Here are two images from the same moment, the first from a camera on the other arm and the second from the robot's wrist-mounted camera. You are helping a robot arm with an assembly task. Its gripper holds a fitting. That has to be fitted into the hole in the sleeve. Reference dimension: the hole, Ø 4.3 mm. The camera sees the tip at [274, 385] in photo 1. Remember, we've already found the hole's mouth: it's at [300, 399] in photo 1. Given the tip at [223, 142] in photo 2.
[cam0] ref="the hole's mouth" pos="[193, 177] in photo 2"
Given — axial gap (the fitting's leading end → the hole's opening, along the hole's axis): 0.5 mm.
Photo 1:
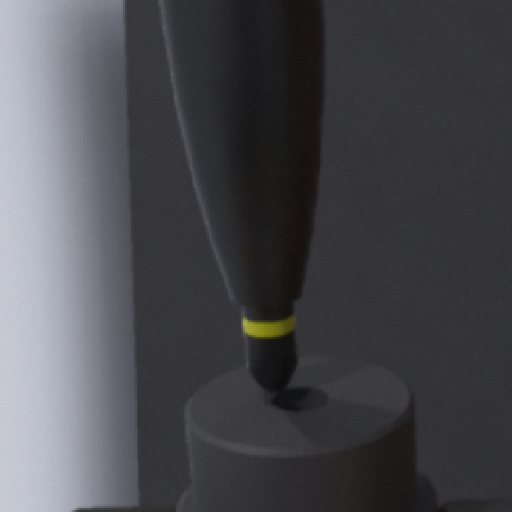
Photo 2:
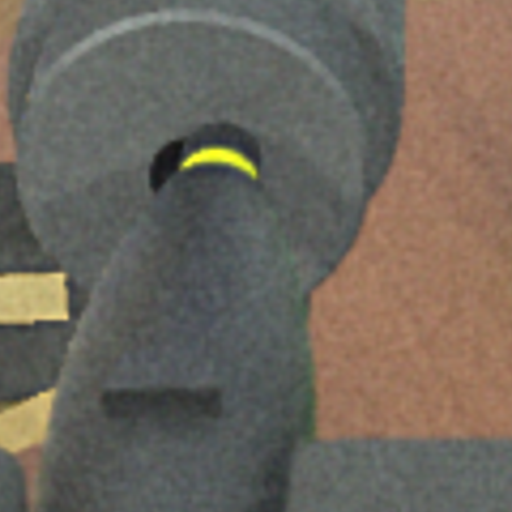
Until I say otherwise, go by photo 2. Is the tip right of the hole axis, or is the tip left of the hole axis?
right

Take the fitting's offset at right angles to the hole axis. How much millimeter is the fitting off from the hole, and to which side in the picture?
1.2 mm to the right

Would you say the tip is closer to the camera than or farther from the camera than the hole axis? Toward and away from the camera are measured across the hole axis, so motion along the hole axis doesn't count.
closer

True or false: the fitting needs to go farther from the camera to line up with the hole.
True

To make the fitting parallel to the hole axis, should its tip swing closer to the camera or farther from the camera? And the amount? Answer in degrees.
0.0°
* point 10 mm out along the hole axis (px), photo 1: [291, 271]
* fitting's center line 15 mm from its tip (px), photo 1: [258, 189]
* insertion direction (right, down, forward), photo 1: [0.01, 0.90, 0.43]
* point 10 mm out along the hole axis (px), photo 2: [178, 276]
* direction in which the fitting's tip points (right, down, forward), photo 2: [-0.03, -0.49, 0.87]
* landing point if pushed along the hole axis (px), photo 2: [224, 138]
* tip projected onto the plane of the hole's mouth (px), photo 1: [274, 391]

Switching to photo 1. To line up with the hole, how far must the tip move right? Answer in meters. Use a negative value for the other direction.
0.0019

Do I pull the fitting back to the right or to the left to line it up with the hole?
right
